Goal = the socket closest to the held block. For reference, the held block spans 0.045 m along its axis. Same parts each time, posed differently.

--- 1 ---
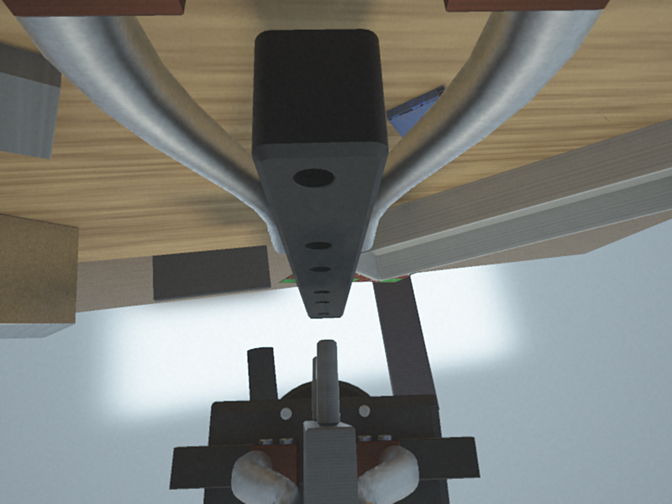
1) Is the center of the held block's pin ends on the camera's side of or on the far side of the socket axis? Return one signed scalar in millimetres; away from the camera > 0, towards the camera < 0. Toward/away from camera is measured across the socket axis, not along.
-8.7
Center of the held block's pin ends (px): (322, 349)
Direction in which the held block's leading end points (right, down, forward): [-0.03, -0.93, 0.37]

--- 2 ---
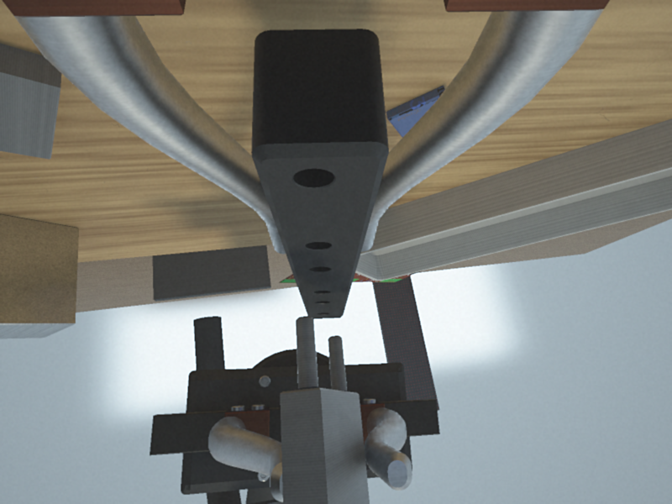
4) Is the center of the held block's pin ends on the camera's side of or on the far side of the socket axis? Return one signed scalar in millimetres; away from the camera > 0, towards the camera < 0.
0.2
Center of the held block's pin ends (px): (321, 328)
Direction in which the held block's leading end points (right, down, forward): [-0.08, -0.92, 0.38]
